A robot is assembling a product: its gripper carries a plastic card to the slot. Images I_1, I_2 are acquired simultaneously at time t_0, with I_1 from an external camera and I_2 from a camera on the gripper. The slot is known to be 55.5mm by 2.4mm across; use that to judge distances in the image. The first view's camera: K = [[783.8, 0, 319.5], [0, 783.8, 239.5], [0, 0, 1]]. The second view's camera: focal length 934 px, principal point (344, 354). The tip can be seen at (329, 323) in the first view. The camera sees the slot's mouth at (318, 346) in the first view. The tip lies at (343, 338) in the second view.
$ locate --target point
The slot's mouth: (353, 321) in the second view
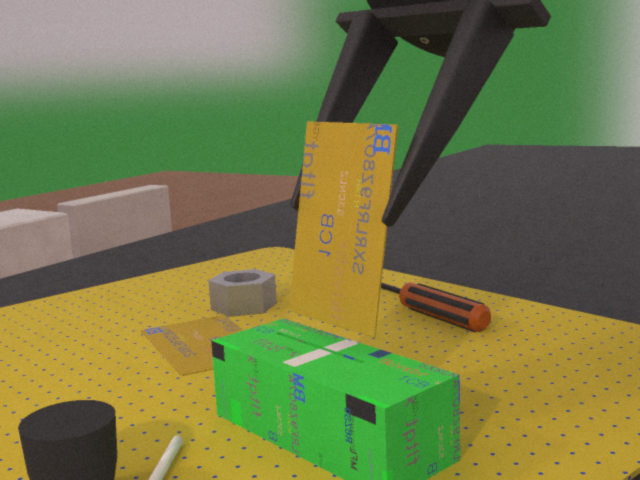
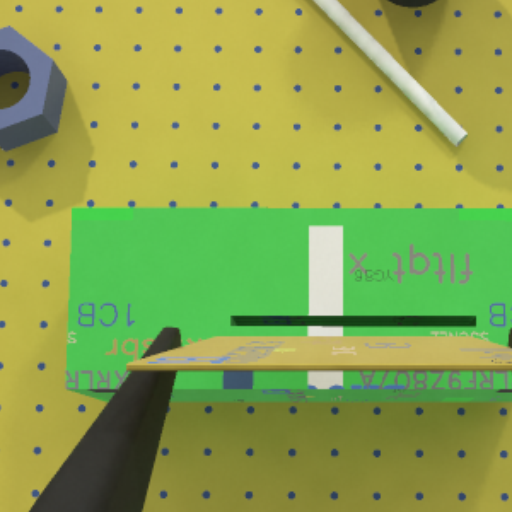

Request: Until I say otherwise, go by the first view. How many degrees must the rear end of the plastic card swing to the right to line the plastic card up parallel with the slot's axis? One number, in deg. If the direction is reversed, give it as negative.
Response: -8

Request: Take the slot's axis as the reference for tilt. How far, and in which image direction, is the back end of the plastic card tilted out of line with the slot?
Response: 8° to the right

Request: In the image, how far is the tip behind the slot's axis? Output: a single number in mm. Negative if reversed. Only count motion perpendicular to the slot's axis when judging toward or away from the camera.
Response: 1.8

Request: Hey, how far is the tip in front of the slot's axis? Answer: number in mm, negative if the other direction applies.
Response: -1.8

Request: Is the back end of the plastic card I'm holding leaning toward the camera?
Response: No.

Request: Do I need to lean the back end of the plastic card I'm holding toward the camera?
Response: Yes.
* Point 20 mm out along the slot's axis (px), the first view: (315, 302)
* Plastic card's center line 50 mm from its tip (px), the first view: (341, 208)
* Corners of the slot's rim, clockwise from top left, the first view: (275, 333), (279, 332), (365, 361), (361, 363)
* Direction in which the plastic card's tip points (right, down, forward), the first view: [-0.10, 0.99, 0.09]
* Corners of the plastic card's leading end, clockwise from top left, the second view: (224, 335), (463, 335), (462, 340), (224, 340)
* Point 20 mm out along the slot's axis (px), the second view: (355, 305)
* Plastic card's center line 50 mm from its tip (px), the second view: (344, 350)
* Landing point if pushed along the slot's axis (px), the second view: (343, 344)
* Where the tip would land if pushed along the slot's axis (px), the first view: (330, 344)

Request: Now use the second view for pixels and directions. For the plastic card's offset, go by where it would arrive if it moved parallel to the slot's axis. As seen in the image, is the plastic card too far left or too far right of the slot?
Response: Too far left

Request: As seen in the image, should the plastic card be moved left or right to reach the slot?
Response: Right

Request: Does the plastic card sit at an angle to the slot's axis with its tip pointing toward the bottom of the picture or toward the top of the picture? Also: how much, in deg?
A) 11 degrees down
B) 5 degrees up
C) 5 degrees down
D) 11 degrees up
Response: D

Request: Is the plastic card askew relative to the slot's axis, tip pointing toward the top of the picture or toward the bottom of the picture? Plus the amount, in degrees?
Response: Up, 11 degrees
